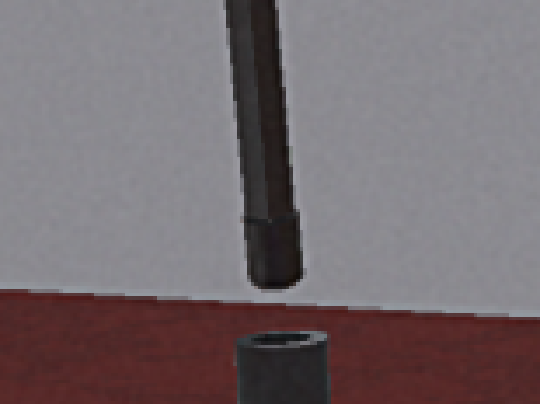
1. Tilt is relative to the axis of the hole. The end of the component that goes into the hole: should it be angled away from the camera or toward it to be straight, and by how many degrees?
Toward the camera, 15°

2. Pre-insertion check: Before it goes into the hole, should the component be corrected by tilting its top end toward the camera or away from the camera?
Its top end should be tilted 15° away from the camera.

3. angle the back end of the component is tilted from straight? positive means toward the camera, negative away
+15°

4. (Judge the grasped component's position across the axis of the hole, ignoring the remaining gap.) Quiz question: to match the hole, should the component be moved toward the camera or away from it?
Toward it

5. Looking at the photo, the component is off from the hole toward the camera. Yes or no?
No

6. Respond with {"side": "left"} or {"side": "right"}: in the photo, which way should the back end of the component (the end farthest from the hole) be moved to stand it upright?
{"side": "right"}

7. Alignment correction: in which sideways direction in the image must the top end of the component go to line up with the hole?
Right

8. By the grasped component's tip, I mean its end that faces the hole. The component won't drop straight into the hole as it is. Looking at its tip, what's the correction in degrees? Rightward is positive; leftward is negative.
-2°
